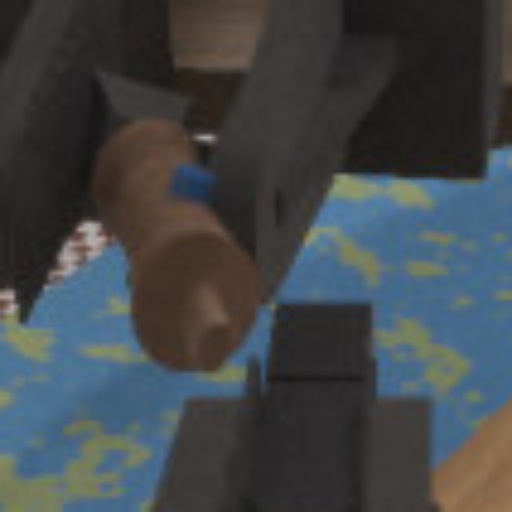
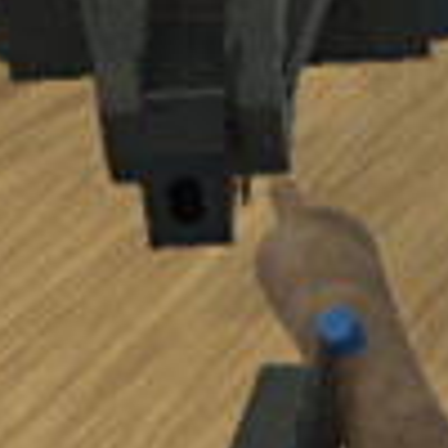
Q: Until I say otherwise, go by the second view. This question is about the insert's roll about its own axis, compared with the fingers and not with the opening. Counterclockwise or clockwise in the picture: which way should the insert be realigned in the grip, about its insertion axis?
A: clockwise

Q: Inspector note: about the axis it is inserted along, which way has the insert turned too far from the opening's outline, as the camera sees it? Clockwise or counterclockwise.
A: counterclockwise

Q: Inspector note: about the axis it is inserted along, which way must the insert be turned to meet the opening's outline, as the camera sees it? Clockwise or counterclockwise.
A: clockwise

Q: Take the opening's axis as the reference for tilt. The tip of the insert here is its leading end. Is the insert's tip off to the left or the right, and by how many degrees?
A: The left, 15°

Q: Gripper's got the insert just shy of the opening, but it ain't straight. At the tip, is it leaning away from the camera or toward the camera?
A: Toward

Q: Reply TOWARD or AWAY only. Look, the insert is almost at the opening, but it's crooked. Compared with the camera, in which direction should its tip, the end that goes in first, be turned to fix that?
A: AWAY

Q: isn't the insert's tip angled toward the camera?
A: yes

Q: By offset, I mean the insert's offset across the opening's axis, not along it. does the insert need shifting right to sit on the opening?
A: no

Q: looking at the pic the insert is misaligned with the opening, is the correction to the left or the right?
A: to the left

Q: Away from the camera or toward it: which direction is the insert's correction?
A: Away from the camera.
